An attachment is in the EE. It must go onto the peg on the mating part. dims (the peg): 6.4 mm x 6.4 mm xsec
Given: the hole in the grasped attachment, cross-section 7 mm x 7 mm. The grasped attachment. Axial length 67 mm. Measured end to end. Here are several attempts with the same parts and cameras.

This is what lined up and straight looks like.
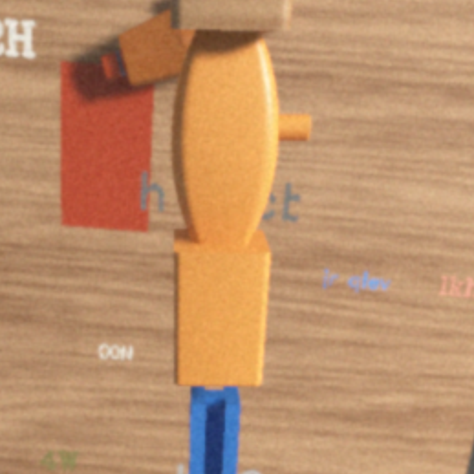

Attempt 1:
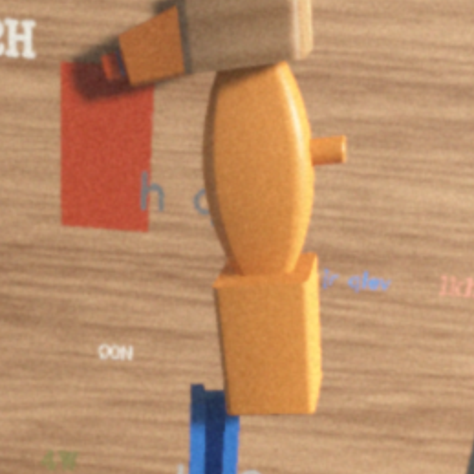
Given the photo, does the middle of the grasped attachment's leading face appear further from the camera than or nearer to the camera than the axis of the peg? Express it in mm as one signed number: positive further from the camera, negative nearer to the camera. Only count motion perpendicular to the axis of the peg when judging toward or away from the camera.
-2.2
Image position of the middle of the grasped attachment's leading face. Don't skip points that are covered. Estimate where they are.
(275, 396)
